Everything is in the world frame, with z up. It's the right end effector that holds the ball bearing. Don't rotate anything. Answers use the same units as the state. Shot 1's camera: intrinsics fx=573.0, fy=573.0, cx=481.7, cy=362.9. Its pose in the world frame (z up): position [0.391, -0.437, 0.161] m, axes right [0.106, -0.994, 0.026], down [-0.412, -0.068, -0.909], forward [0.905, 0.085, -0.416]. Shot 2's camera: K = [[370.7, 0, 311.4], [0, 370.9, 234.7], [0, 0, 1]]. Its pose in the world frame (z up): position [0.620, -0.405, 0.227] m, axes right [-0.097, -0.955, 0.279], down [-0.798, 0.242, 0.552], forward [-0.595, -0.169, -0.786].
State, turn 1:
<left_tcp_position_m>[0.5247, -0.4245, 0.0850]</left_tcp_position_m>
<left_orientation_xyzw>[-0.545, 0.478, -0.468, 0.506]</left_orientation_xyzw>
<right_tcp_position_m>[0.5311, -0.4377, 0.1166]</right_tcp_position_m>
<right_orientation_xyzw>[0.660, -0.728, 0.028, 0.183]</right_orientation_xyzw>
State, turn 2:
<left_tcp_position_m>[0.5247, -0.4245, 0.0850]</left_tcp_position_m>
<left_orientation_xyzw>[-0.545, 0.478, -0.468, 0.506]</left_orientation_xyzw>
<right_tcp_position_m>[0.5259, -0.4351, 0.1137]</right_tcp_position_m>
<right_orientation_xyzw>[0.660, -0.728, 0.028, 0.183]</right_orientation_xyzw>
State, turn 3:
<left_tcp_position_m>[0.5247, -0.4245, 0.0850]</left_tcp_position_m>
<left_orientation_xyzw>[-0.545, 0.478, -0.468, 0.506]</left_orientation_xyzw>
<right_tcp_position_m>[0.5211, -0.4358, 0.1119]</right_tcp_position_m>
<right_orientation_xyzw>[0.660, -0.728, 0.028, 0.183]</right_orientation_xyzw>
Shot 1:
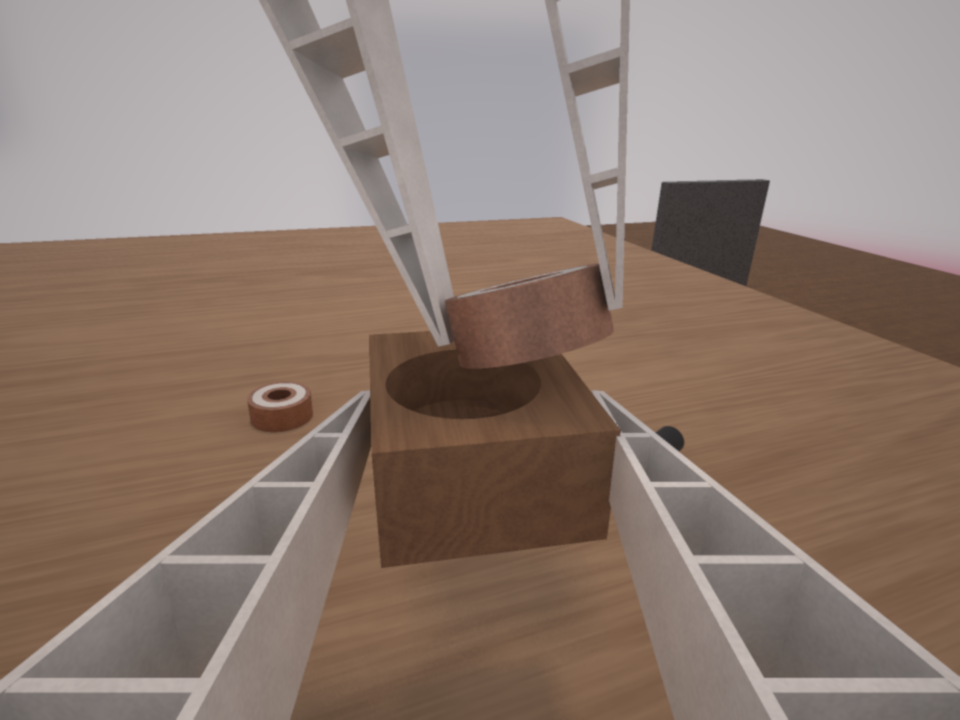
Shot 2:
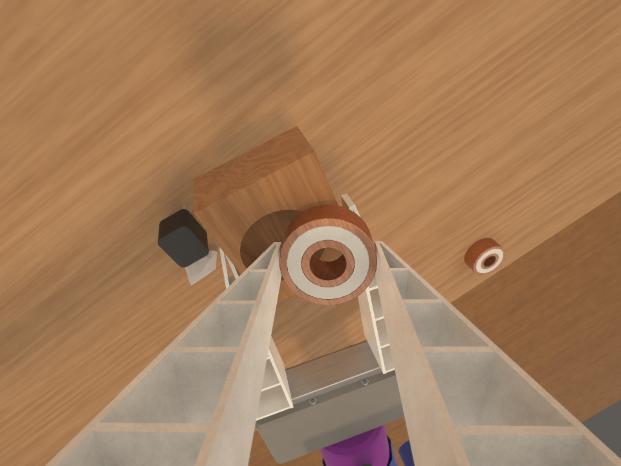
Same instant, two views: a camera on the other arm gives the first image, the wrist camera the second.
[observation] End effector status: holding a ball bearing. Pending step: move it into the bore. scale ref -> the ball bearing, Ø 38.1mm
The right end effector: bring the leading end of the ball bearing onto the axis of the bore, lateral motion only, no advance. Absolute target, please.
[0.5191, -0.4183, 0.1116]

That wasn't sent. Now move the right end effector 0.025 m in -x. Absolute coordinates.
[0.4961, -0.4358, 0.1119]
